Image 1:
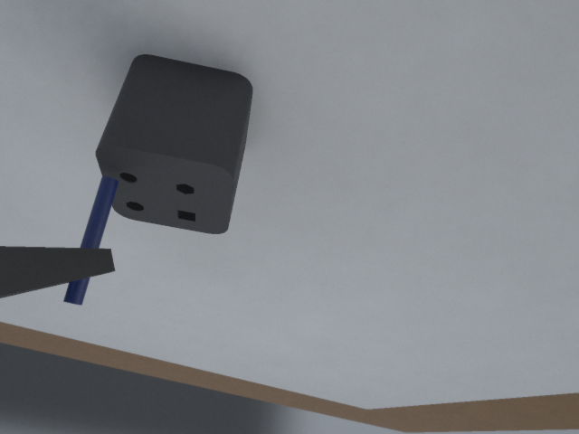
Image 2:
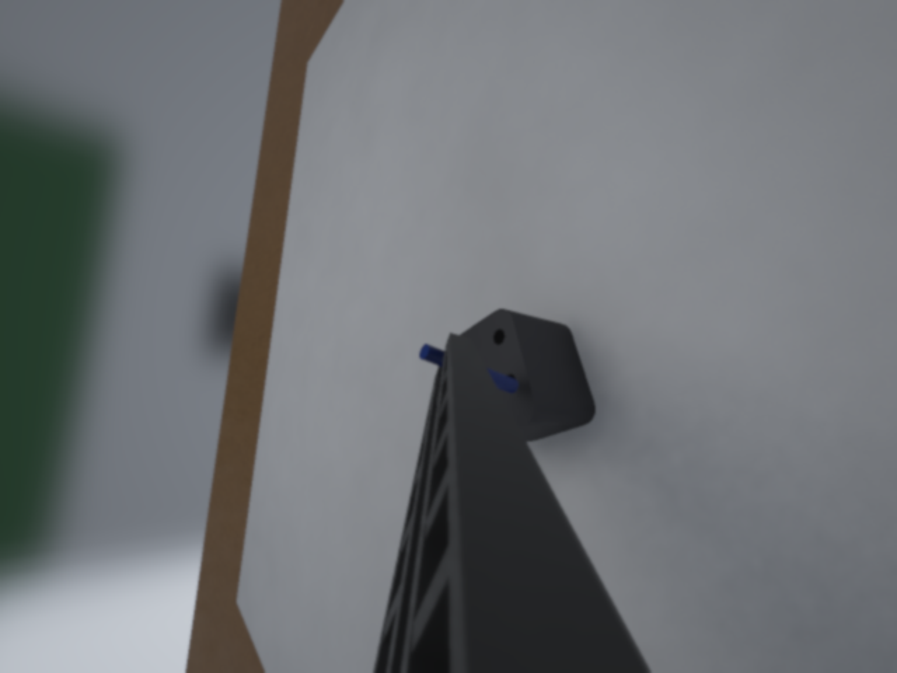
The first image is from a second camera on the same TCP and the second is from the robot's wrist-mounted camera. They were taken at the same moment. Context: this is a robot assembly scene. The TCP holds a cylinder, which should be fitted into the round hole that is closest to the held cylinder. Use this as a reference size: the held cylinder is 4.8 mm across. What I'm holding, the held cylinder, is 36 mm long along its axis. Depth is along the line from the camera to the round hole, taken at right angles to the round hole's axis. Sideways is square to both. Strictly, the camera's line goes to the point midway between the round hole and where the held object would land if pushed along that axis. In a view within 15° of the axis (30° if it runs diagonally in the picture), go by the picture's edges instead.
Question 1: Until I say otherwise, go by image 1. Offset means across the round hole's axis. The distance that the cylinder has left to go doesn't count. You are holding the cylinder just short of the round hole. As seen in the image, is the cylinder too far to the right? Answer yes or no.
No
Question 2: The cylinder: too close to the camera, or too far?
Too close
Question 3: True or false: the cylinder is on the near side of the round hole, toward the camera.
True
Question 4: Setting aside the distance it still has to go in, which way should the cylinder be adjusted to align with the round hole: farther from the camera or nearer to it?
Farther
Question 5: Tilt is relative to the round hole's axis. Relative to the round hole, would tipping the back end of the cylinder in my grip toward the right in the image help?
No
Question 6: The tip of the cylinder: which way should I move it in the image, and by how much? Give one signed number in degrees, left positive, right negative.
-3°
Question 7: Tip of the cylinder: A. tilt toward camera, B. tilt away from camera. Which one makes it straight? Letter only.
B
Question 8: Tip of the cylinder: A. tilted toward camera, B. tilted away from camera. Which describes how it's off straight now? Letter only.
A
